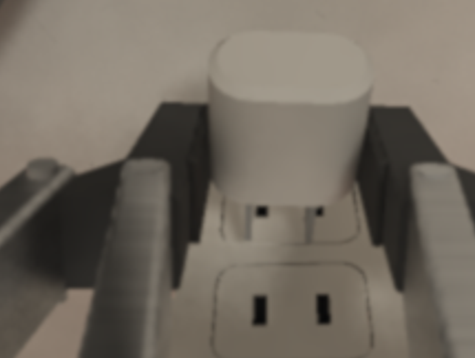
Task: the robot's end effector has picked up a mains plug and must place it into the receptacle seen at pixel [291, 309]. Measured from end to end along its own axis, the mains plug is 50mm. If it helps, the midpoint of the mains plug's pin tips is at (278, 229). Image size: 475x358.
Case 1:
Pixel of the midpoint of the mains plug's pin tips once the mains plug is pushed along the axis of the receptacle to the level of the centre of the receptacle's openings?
(278, 248)
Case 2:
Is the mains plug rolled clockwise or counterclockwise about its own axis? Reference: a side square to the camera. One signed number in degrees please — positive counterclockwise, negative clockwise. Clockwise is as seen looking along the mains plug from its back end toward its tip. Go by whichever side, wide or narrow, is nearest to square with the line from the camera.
4
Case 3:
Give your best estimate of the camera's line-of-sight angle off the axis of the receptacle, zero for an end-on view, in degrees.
40
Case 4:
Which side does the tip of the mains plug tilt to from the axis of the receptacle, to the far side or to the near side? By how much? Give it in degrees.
12 deg to the far side
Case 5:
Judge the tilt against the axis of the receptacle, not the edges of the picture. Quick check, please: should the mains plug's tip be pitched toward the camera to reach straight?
Yes
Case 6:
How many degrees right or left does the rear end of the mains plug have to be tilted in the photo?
4° left.
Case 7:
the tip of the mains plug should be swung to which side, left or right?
right
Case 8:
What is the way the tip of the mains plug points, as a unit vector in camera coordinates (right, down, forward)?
[-0.05, 0.70, 0.71]
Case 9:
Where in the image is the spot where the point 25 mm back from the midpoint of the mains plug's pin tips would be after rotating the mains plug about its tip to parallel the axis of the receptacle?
(274, 136)
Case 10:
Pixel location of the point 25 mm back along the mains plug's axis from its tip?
(284, 155)
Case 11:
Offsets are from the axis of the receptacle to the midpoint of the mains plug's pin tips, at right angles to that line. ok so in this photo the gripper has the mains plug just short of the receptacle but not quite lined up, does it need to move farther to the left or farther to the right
farther to the right
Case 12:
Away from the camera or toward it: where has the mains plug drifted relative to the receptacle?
Away from it
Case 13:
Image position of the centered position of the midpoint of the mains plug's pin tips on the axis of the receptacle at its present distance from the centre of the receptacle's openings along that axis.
(291, 289)
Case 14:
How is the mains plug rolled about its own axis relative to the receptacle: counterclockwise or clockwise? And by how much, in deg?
0 deg
